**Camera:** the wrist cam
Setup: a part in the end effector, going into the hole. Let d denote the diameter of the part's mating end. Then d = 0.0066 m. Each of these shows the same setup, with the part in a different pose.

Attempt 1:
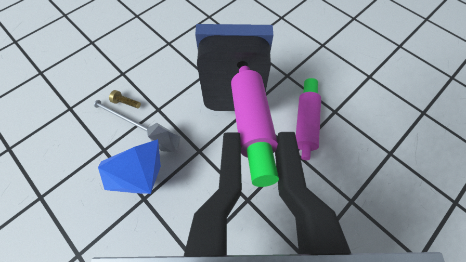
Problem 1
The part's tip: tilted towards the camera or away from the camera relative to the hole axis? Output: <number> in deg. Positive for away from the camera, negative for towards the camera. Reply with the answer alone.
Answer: 9

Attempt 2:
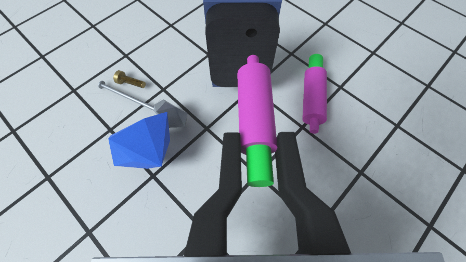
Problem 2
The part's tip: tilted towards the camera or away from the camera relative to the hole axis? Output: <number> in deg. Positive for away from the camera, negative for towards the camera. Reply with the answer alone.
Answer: 0

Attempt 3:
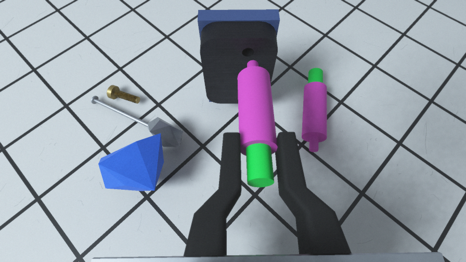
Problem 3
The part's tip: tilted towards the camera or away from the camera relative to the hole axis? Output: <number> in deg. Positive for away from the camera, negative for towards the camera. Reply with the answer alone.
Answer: 5
